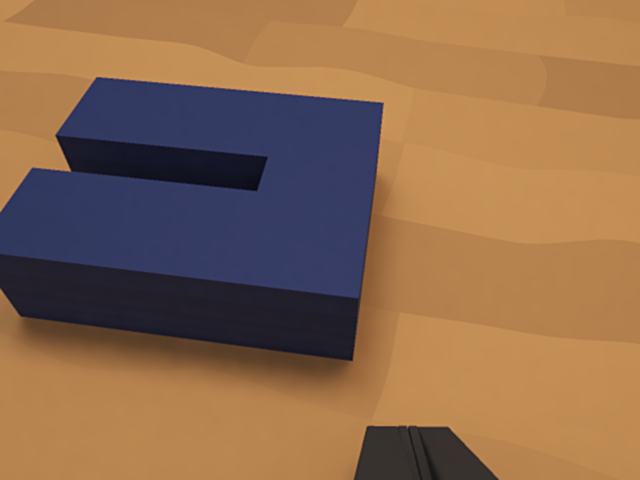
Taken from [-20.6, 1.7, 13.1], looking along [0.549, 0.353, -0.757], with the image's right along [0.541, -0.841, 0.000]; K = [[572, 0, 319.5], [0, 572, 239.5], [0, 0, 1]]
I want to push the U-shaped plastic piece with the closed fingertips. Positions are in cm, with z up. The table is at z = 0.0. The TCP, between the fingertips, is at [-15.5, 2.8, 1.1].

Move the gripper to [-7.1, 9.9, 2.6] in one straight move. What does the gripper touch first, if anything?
The U-shaped plastic piece
